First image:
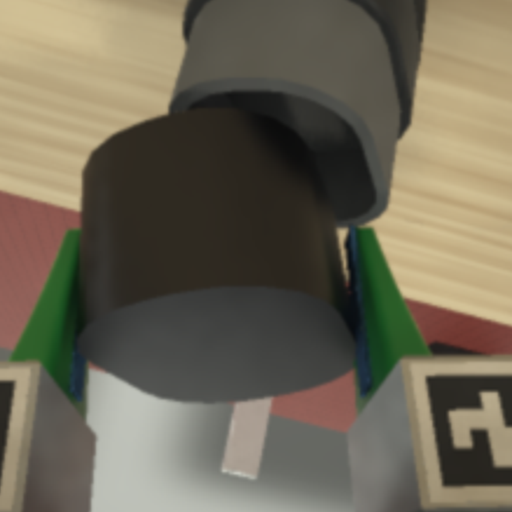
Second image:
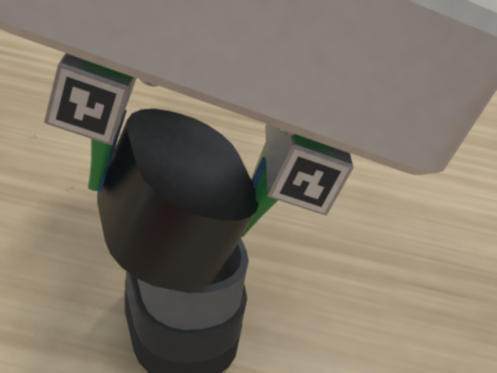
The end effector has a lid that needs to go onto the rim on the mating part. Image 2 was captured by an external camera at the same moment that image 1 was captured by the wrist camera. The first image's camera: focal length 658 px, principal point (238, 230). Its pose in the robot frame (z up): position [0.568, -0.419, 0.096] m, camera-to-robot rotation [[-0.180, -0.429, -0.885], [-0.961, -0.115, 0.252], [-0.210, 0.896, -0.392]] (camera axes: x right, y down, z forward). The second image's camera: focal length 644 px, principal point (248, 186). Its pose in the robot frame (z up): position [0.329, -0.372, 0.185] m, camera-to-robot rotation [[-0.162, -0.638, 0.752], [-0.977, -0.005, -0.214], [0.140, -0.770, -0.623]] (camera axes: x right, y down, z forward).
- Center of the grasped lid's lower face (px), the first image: (216, 203)
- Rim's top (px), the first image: (282, 166)
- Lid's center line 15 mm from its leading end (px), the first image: (223, 284)
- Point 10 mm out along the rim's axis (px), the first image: (271, 221)
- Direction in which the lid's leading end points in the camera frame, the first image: [-0.09, -0.87, 0.49]
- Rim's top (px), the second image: (190, 237)
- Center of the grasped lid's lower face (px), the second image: (158, 229)
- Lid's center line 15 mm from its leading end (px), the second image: (176, 191)
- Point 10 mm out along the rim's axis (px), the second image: (193, 214)
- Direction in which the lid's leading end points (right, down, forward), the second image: [-0.43, 0.76, 0.49]
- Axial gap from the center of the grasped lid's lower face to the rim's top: 6.5 mm
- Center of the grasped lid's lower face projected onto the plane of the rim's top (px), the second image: (157, 244)
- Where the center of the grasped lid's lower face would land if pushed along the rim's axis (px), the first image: (225, 170)

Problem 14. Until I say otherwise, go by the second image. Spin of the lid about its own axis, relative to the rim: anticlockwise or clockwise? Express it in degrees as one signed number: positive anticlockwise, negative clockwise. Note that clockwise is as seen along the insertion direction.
-1

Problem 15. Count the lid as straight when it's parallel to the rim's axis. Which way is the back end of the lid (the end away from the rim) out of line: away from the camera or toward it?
Away from the camera

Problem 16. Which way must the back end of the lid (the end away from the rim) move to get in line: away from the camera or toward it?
Toward it

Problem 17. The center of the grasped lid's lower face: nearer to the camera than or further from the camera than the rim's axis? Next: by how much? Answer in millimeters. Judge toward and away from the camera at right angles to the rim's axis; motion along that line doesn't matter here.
4.4 mm nearer

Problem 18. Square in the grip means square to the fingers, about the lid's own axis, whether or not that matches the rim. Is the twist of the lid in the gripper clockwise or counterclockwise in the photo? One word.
counterclockwise

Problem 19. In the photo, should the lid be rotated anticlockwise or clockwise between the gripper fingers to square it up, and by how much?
It should be rotated 19° clockwise between the fingers.

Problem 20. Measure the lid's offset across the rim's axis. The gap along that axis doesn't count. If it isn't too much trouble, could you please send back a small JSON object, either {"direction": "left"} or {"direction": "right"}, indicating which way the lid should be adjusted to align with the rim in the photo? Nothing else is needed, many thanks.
{"direction": "right"}

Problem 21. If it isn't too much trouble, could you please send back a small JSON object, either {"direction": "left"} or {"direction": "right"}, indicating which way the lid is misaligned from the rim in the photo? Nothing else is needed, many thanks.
{"direction": "left"}

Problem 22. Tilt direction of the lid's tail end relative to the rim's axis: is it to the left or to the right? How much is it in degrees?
17° right

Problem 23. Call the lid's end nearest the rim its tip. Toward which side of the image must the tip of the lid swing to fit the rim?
Right
